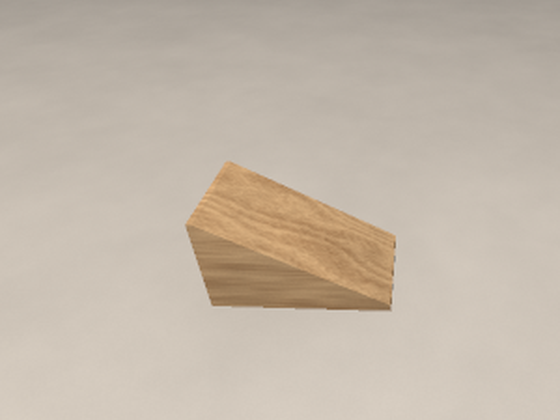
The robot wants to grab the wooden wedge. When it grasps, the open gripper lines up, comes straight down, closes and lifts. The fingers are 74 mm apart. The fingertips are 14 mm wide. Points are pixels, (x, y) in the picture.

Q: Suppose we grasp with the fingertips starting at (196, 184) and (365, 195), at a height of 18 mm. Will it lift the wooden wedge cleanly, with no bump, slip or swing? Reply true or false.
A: false
